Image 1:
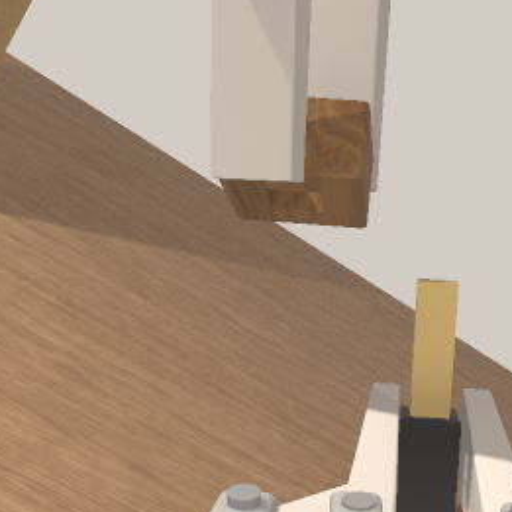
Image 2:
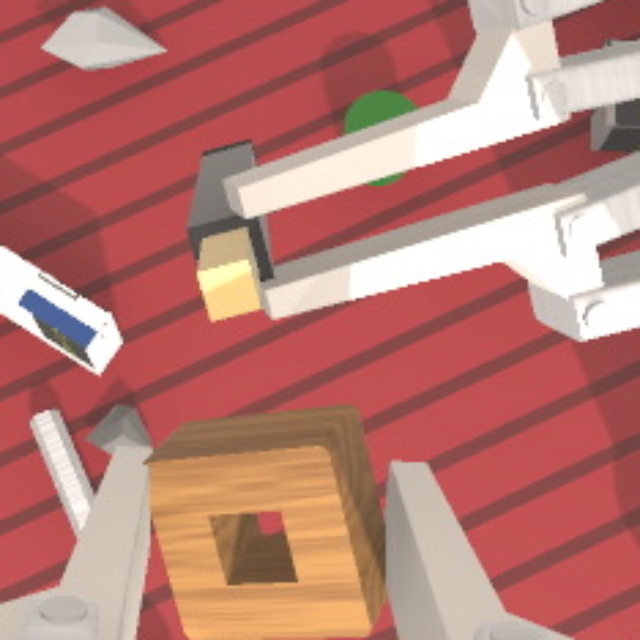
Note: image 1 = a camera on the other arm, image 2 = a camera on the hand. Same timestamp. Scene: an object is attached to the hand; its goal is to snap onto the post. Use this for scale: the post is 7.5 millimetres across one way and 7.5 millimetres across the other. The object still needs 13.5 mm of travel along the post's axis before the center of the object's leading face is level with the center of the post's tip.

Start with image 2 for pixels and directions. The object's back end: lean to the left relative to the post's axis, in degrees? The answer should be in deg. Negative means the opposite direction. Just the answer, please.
+20
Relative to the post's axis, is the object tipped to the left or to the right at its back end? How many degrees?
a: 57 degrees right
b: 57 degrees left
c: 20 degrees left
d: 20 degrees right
c
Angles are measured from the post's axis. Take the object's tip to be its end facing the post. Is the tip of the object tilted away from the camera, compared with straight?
No
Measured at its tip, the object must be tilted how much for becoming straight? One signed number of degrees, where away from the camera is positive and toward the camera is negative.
+3°
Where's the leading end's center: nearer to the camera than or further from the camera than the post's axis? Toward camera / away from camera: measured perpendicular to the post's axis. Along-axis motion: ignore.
Further
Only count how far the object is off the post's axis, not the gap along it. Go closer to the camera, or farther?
Closer.
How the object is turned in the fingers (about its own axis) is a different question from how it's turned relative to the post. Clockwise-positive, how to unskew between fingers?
+18°
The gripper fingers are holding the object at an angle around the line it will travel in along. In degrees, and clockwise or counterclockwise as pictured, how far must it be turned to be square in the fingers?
18 degrees, clockwise
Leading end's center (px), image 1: (295, 200)
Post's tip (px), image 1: (437, 280)
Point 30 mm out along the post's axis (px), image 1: (448, 118)
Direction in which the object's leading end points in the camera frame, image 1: [-0.09, 0.97, -0.21]
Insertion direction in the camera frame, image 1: [-0.06, 0.99, 0.13]
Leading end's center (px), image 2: (287, 499)
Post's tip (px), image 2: (229, 291)
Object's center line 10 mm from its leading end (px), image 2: (264, 532)
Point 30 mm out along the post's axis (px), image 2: (227, 349)
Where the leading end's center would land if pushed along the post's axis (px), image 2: (283, 463)
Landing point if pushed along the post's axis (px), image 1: (291, 272)
